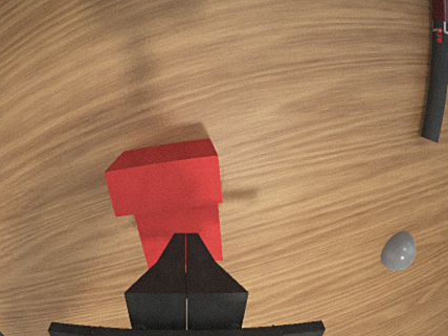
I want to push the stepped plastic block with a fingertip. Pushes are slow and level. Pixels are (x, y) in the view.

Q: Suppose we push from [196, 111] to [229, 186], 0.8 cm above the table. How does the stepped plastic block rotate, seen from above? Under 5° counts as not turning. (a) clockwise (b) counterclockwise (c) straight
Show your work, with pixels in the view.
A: In the view, it goes mostly down.
The center of mass is at [171, 194]. Projected to the push's height, it's at [172, 189].
The push's line passes right of the center of mass.
Pushing down, right of the center of mass, turns it clockwise.
Answer: a
